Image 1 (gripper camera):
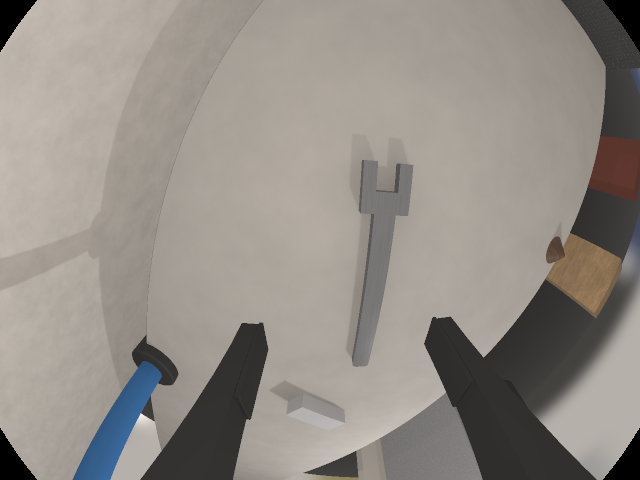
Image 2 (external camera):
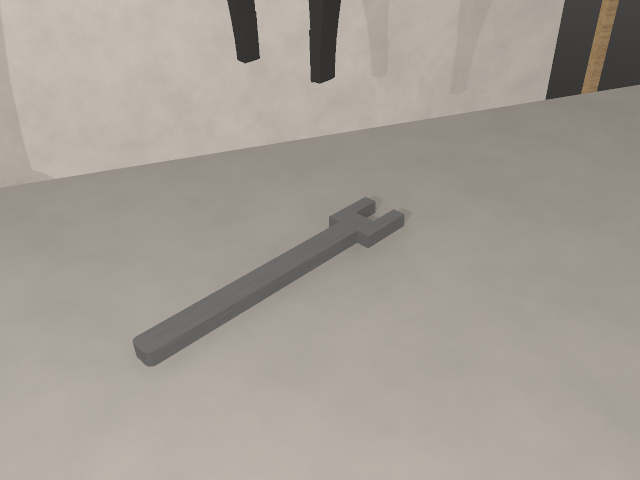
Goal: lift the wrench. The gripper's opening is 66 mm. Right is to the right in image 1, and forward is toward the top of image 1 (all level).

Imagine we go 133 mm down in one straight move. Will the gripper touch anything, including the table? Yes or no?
Yes
